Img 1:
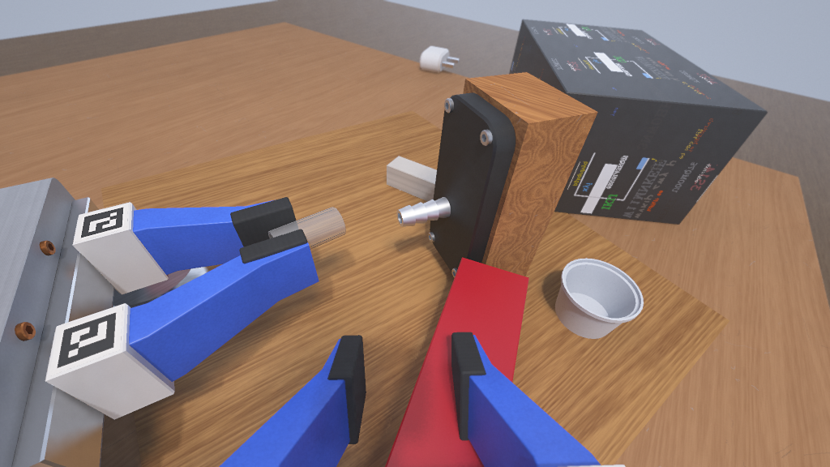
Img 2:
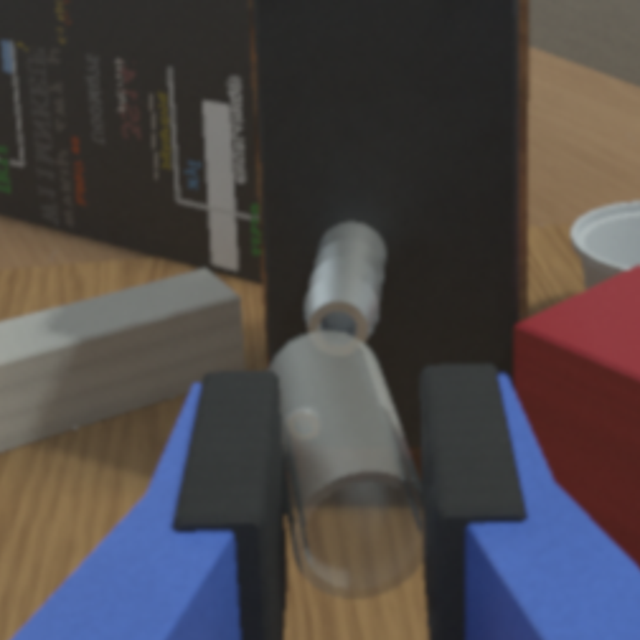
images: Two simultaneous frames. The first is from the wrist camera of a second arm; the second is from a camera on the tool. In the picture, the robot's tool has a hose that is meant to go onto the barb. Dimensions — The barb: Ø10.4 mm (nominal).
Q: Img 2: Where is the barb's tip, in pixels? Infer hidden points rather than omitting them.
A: (338, 328)
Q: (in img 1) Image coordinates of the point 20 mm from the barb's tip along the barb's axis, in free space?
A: (359, 228)
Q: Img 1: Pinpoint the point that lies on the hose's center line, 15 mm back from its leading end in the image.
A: (305, 234)
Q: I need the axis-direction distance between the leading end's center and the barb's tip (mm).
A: 29.1 mm
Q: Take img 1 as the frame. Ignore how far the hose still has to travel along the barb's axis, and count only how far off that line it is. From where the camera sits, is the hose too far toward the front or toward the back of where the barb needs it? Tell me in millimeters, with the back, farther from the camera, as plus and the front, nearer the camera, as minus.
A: -6.2 mm
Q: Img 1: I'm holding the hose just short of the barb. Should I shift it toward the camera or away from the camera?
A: I should shift it away from the camera.
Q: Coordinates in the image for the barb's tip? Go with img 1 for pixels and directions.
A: (399, 218)
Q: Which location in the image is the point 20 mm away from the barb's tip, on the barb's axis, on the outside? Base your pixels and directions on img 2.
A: (323, 406)
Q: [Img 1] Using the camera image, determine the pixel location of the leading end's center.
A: (338, 220)
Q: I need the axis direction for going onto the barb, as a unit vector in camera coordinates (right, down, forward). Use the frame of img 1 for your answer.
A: [0.91, -0.24, 0.34]
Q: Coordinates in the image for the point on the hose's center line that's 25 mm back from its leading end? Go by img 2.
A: (358, 517)
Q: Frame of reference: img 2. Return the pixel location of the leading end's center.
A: (322, 383)
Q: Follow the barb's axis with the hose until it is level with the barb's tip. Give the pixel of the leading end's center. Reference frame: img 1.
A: (401, 206)
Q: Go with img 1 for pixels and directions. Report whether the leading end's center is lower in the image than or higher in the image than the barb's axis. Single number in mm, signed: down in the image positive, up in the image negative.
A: -5.2
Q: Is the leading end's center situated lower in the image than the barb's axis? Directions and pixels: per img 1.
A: no
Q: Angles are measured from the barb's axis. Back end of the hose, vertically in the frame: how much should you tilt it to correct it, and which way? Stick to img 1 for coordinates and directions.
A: 9.0°, up
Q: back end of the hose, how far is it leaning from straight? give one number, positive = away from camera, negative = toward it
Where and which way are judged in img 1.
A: -9.9°
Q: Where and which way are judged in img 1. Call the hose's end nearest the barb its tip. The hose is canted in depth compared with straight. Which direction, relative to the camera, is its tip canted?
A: Away from the camera
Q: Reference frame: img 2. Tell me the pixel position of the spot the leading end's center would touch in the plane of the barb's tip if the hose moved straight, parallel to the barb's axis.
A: (344, 273)
